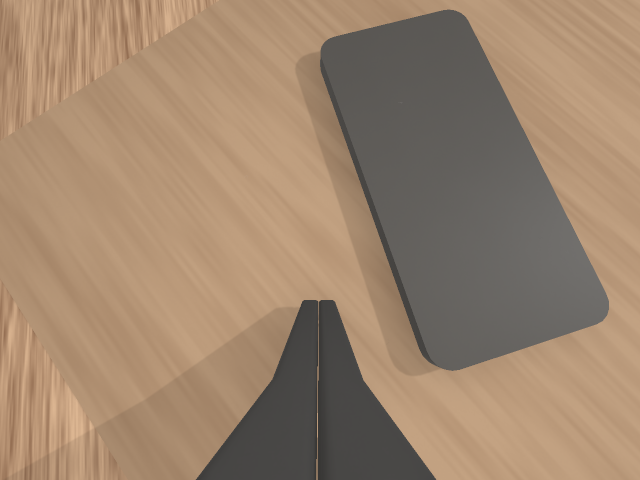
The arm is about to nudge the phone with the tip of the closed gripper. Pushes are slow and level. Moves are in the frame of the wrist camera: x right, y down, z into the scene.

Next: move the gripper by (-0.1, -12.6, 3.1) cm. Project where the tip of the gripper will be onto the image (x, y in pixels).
(317, 33)

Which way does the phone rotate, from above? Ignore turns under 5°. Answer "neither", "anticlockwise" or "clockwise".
neither

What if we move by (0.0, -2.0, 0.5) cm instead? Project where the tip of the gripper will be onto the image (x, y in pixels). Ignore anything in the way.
(318, 255)
